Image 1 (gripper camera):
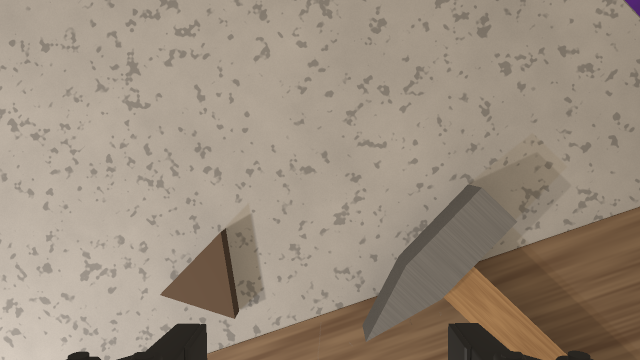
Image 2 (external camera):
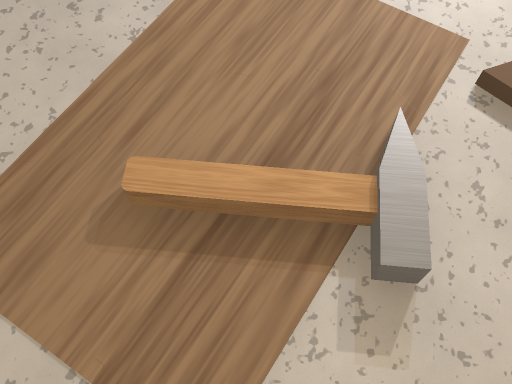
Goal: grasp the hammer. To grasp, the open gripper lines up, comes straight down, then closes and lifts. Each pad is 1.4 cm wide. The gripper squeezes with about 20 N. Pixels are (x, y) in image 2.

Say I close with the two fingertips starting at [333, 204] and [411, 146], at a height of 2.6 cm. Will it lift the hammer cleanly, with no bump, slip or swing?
No.
